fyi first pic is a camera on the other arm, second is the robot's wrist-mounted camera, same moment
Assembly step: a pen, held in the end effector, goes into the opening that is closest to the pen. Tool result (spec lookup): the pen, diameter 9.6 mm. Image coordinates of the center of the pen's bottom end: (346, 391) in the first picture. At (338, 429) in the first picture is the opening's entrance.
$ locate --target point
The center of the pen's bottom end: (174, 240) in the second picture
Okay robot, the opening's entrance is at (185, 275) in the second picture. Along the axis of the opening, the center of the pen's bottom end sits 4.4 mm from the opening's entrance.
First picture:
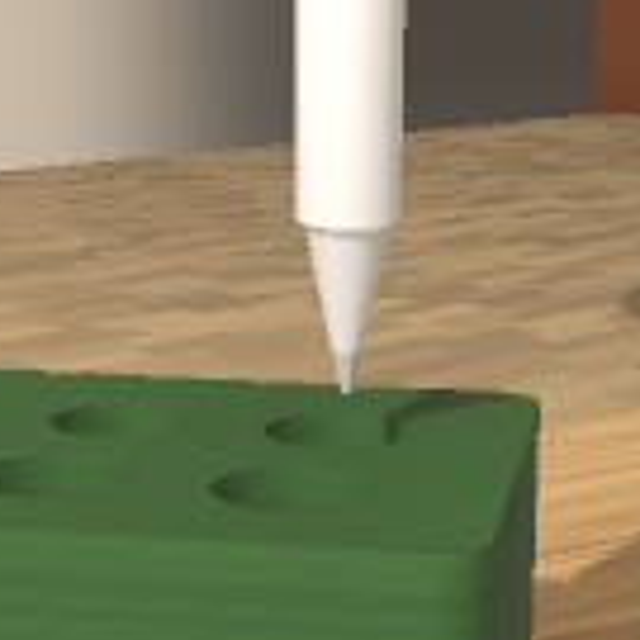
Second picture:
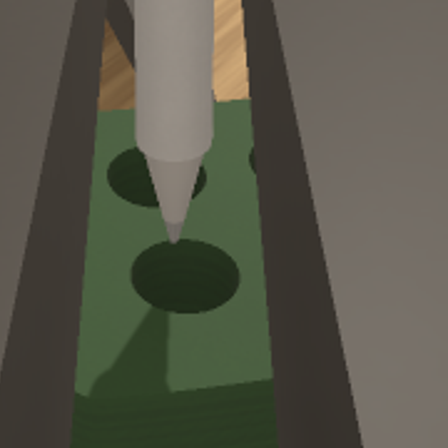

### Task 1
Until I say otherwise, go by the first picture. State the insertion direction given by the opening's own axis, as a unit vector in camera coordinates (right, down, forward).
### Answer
[-0.01, 0.97, 0.25]
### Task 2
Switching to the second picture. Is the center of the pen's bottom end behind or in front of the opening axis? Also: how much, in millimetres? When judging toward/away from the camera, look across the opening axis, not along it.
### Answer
behind, 2 mm
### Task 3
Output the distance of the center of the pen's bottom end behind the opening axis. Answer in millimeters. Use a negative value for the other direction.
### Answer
2
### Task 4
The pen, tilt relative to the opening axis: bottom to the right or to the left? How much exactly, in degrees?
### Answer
right, 3 degrees
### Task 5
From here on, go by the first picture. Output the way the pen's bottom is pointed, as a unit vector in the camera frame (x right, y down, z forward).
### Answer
[-0.02, 0.93, 0.36]
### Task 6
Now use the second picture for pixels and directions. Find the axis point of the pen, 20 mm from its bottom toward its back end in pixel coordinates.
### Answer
(174, 119)
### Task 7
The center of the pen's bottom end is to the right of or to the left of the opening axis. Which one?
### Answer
left
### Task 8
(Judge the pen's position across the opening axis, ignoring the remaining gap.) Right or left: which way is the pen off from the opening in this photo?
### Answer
It's off to the left.
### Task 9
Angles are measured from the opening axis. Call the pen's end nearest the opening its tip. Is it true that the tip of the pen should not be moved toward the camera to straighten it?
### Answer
Yes
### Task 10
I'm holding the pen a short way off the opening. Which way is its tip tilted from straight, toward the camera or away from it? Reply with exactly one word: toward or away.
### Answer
toward
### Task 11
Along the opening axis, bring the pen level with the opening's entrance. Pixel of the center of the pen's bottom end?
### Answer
(172, 263)
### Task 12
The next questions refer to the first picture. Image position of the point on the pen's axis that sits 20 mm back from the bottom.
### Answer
(348, 182)
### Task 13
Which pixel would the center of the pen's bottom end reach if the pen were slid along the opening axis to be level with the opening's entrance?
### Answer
(345, 436)
